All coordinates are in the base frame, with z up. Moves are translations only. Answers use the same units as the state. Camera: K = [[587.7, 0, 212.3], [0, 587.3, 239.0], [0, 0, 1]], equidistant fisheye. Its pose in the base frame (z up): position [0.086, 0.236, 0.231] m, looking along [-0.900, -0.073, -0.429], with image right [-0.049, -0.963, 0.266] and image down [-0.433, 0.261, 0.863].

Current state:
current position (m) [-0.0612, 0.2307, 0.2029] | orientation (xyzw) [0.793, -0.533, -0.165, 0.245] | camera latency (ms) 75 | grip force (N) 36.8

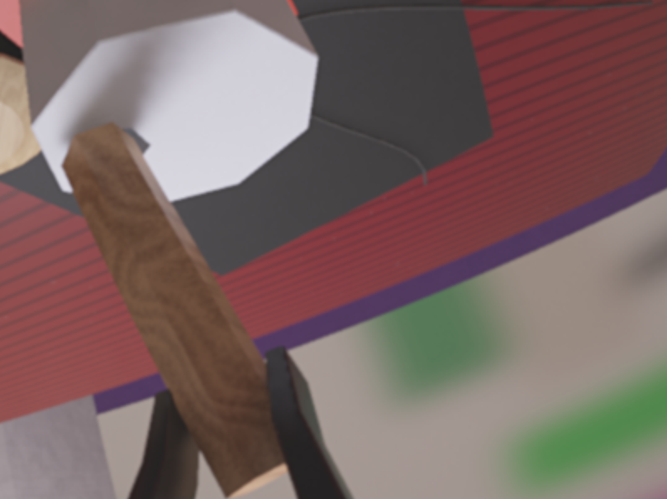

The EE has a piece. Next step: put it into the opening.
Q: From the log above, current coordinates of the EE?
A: [-0.0612, 0.2307, 0.2029]
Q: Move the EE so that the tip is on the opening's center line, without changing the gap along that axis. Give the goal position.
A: [-0.0686, 0.2260, 0.2029]
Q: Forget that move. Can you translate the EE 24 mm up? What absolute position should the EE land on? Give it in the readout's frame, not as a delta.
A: [-0.0612, 0.2307, 0.2269]
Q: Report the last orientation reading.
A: [0.793, -0.533, -0.165, 0.245]
